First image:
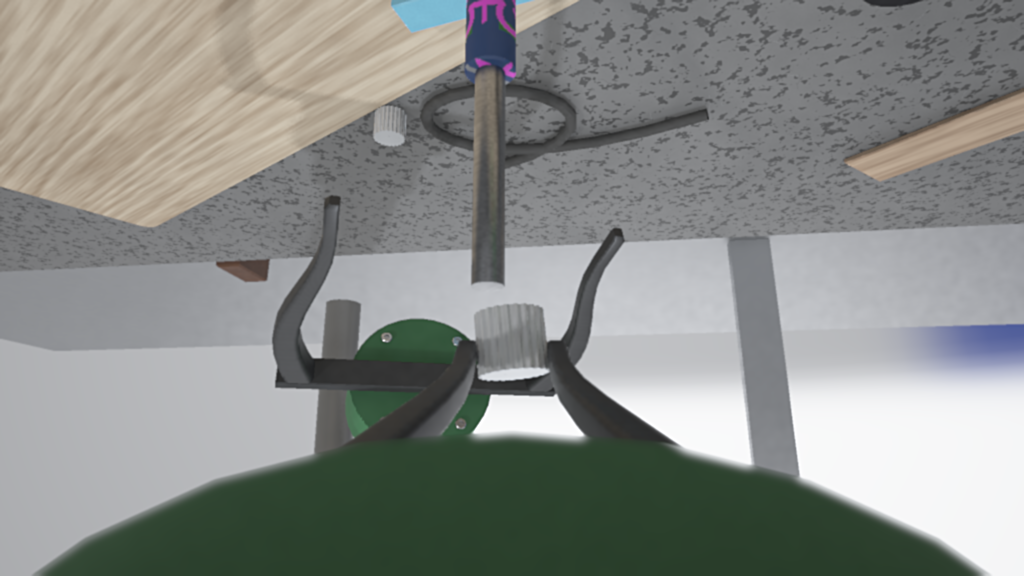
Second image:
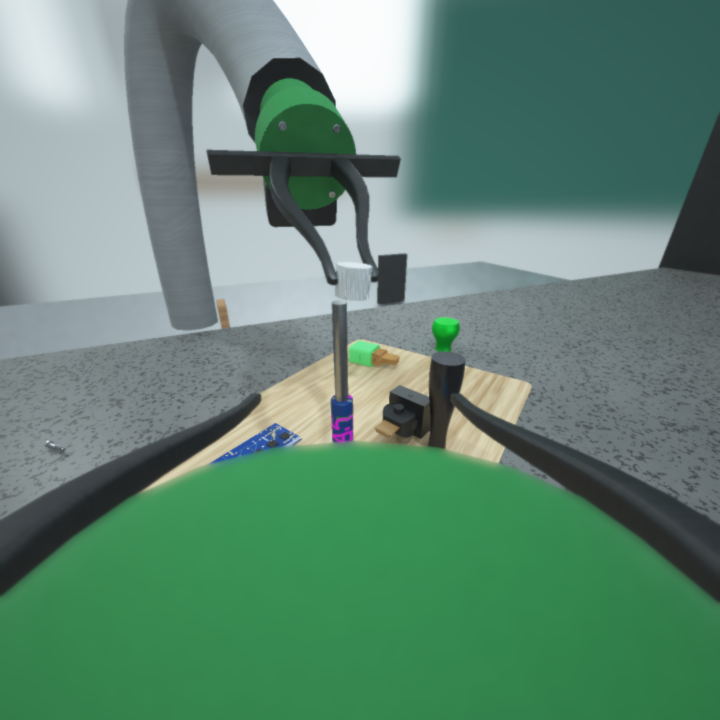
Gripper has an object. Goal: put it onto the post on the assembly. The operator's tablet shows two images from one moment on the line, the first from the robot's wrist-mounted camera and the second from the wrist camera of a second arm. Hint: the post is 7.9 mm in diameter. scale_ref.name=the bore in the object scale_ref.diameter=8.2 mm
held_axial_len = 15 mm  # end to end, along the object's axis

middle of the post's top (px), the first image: (487, 286)
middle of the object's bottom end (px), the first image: (508, 312)
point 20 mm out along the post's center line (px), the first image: (486, 373)
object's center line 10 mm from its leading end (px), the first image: (512, 353)
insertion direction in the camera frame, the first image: [0.00, -0.96, 0.30]
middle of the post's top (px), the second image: (339, 302)
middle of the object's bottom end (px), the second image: (351, 296)
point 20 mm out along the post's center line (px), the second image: (338, 261)
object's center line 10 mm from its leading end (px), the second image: (353, 275)
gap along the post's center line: 4.4 mm
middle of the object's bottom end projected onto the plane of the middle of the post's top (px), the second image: (351, 305)
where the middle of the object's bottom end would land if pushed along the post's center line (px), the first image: (508, 295)

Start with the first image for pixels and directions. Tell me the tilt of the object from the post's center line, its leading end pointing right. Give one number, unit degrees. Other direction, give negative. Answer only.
-5

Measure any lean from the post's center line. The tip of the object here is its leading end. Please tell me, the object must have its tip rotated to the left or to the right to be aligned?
To the right.

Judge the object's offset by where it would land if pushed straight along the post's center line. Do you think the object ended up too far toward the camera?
No

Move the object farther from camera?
No

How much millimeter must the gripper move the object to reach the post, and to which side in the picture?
4.9 mm to the left

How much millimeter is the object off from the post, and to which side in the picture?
4.9 mm to the right

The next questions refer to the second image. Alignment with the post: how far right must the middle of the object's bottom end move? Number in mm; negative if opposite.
-6.4

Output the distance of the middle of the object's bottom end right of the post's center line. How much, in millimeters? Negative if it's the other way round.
6.4

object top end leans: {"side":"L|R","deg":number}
{"side":"R","deg":5}

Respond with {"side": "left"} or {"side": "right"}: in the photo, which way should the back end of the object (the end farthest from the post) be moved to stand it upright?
{"side": "left"}
